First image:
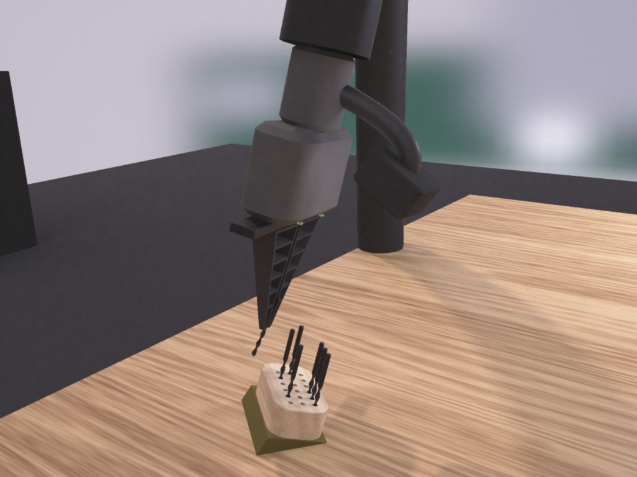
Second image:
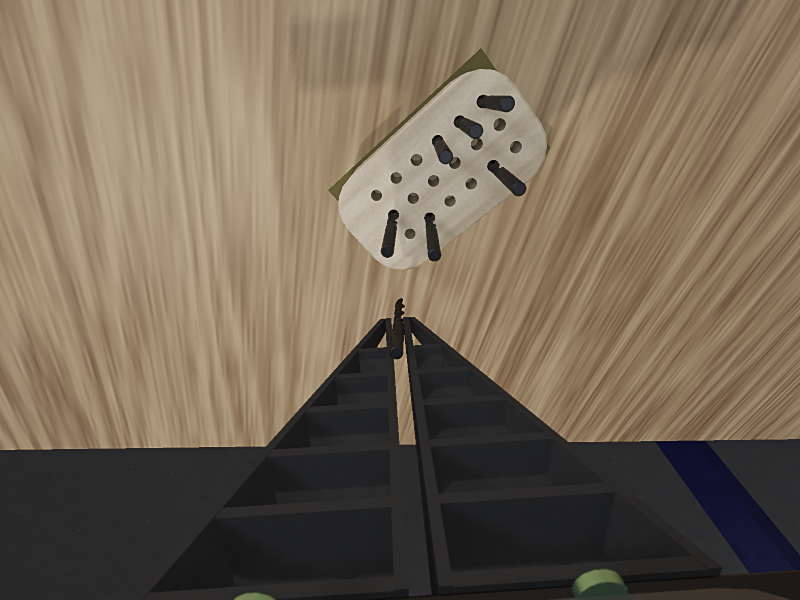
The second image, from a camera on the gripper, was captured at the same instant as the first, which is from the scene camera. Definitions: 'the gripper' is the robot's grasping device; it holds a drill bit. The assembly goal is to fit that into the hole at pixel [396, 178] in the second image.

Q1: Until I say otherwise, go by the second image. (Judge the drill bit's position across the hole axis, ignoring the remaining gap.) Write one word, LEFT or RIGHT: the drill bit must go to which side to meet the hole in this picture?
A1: LEFT
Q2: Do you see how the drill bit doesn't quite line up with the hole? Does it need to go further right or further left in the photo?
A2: It needs to go further left.
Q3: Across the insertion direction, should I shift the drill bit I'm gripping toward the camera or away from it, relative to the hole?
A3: I should shift it toward the camera.
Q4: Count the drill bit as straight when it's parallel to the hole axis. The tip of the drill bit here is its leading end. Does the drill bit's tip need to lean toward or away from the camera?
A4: It needs to lean toward the camera.
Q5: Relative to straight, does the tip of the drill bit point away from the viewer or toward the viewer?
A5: away
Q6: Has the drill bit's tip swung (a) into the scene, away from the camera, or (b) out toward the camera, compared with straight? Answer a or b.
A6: a
